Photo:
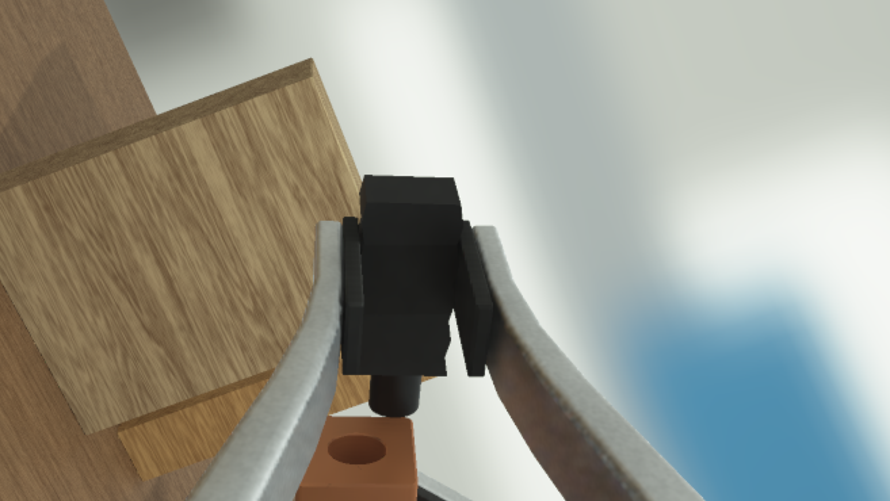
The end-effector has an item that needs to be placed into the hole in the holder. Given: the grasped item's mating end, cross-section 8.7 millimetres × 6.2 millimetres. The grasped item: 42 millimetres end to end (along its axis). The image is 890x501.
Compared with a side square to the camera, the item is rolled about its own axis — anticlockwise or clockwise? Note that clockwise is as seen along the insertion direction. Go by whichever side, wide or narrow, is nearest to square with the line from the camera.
Anticlockwise
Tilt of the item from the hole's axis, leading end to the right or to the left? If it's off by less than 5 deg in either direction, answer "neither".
neither
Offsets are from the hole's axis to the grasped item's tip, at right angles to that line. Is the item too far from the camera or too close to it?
Too far from the camera, by 11 mm.
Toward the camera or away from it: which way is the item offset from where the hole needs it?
Away
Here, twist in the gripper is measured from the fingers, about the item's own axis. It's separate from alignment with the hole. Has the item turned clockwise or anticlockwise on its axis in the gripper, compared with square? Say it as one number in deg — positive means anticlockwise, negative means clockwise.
0.0
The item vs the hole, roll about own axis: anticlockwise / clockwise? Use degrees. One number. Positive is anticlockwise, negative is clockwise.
1.5
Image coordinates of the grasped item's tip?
(393, 406)
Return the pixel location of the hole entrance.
(356, 448)
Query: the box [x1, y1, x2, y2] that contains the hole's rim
[328, 433, 385, 463]
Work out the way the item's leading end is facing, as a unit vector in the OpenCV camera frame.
[-0.07, 0.91, 0.41]
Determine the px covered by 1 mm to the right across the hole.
6.2
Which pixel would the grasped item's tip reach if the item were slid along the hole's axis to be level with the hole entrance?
(393, 407)
